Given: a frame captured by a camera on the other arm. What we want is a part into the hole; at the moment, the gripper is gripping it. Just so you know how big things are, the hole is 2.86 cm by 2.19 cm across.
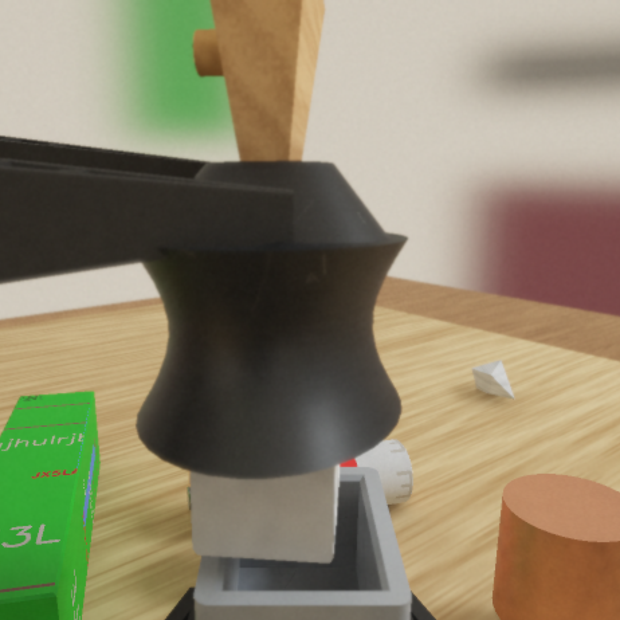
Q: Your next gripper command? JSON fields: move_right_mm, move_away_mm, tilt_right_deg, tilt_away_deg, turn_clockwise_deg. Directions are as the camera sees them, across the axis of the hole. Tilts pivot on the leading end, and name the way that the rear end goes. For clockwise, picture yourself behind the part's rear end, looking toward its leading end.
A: {"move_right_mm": 4.0, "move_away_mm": 0.1, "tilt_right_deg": 0, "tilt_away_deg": -6, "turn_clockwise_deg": -6}
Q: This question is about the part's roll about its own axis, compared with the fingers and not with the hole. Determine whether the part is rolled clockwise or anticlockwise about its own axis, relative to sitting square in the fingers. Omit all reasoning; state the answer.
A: Clockwise
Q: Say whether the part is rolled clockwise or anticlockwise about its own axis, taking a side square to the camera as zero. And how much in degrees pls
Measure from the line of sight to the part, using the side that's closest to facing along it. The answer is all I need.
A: Clockwise, 7.5°
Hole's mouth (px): (300, 524)
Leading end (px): (274, 515)
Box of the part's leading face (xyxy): [197, 479, 336, 563]
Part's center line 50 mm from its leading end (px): (273, 187)
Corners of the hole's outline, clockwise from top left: (237, 476), (359, 476), (382, 586), (221, 586)
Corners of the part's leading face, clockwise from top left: (231, 479), (336, 484), (330, 563), (197, 555)
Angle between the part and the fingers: 90.2°
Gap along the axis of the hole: 1.6 mm
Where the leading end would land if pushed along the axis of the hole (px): (274, 524)
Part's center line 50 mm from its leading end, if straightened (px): (272, 188)
